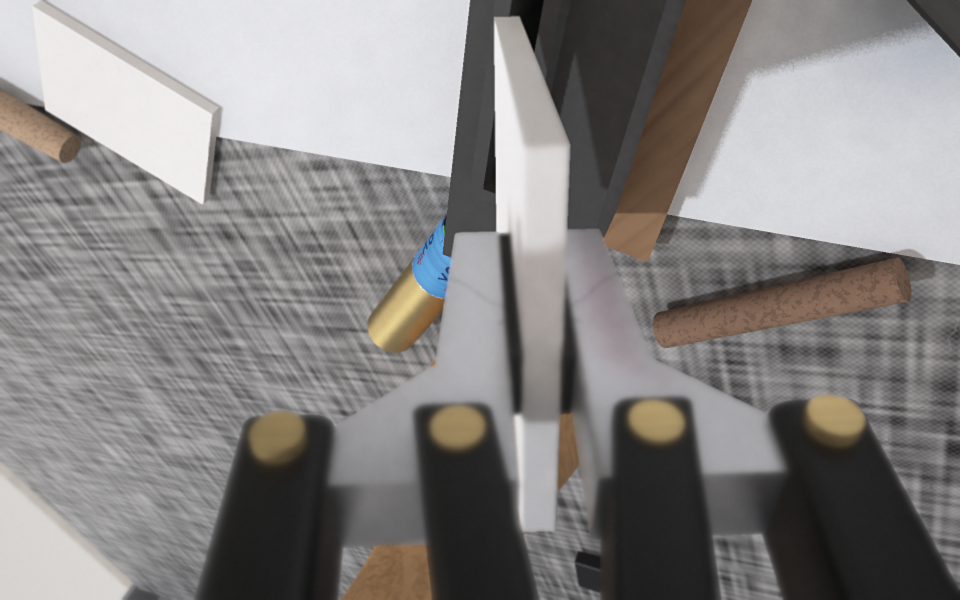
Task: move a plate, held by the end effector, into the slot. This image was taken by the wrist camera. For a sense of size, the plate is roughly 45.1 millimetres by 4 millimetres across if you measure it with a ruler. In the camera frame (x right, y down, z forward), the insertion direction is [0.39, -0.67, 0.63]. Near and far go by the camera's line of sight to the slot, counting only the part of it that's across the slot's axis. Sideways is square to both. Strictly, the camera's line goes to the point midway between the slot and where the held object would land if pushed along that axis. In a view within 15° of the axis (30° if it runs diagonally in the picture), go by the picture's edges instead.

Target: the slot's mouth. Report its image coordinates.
(511, 97)
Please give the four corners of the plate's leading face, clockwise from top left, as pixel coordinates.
(494, 16), (519, 16), (518, 271), (496, 271)
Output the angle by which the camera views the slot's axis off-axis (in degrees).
37.9
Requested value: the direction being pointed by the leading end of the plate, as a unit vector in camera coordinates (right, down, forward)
[-0.02, -0.48, 0.88]
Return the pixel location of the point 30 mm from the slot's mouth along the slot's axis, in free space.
(440, 195)
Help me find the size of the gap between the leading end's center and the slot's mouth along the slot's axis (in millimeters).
12
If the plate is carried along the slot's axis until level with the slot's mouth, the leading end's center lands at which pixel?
(532, 116)
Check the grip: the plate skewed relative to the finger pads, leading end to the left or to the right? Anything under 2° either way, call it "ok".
ok
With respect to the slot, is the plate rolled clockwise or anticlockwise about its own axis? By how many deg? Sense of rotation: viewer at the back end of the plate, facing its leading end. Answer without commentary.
11.6° anticlockwise
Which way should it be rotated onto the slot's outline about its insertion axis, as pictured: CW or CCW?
CW
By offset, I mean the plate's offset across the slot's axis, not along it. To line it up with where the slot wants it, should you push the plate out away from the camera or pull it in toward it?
Pull in
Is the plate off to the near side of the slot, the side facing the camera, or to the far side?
far
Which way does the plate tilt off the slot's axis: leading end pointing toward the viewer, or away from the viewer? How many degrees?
27.7° away
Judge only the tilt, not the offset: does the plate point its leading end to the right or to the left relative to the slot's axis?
left
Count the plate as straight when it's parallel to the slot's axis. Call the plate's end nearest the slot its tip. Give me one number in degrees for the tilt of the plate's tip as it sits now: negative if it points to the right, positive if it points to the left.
+12.1°
